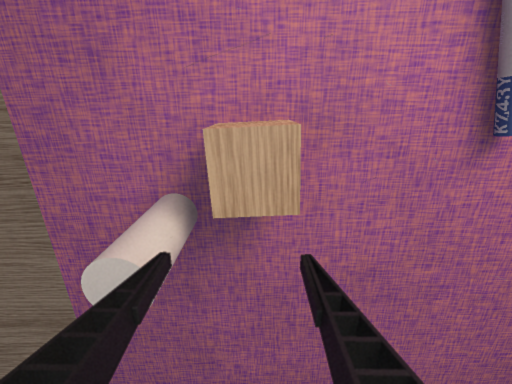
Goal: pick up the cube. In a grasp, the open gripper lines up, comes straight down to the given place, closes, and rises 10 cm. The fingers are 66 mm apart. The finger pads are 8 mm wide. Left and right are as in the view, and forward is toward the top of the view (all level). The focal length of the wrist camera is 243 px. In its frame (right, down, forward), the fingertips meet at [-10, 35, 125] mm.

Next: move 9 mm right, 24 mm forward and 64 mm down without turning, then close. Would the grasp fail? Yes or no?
No

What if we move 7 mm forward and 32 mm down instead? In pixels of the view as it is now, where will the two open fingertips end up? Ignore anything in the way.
[187, 219] and [292, 221]

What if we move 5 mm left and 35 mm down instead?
[181, 227] and [283, 228]

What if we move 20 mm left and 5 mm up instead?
[126, 265] and [260, 267]
